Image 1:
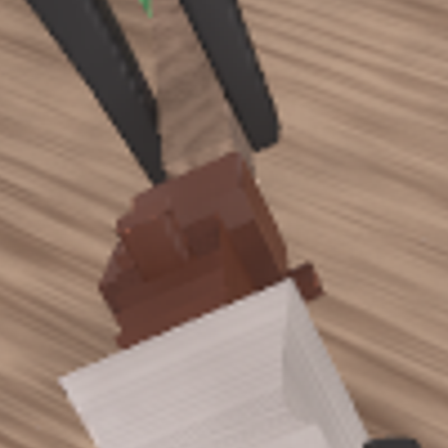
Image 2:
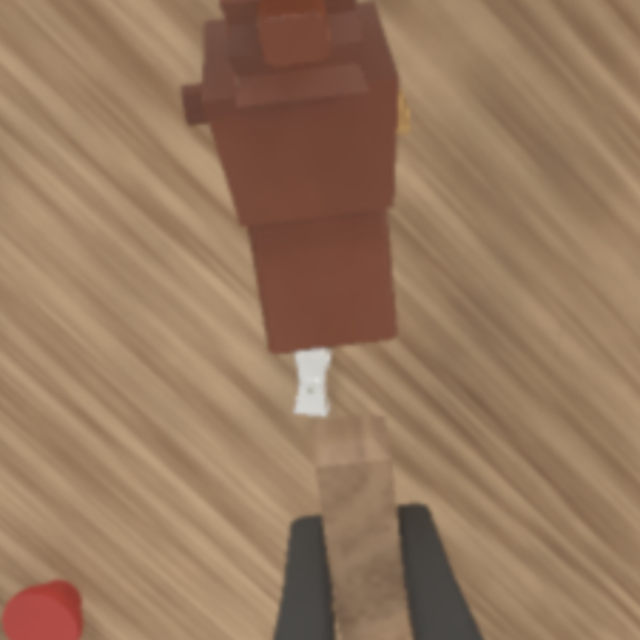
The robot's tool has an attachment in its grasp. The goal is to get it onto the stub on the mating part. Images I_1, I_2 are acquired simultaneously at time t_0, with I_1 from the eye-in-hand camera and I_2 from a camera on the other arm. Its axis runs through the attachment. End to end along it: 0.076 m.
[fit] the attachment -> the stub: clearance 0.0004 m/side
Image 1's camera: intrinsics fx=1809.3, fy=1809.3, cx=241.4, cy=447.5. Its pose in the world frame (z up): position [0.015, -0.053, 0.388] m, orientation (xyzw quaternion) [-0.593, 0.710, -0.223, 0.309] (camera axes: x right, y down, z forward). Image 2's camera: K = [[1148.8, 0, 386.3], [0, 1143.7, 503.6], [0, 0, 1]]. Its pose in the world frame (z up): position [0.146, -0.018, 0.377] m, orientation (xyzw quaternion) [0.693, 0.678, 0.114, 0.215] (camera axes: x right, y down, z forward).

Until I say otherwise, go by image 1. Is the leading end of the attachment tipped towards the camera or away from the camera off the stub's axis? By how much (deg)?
Away, 3°
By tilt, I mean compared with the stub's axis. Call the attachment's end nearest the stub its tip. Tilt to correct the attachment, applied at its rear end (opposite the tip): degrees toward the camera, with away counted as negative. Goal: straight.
-3°
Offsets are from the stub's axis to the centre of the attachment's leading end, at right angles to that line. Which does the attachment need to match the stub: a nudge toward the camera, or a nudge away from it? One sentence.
It needs a nudge away from the camera.
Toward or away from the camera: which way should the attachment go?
Away from the camera
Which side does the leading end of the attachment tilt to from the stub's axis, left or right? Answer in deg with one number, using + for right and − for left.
+1
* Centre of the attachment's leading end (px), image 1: (209, 223)
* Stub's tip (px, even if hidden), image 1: (212, 190)
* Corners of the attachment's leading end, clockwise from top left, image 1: (129, 196), (239, 147), (288, 248), (180, 295)
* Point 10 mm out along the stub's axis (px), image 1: (217, 225)
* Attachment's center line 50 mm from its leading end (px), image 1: (229, 437)
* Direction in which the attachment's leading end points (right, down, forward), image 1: [-0.05, -0.51, 0.86]
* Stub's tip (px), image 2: (349, 428)
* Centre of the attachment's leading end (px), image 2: (329, 314)
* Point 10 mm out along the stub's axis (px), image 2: (341, 360)
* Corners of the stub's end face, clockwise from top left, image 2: (326, 419), (369, 414), (373, 438), (328, 443)
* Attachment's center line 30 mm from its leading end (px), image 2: (294, 45)
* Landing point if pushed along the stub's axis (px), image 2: (346, 452)
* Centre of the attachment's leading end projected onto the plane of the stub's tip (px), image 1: (201, 154)
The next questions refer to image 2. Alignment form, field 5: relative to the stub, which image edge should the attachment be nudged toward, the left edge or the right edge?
Right edge
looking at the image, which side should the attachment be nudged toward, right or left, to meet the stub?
right
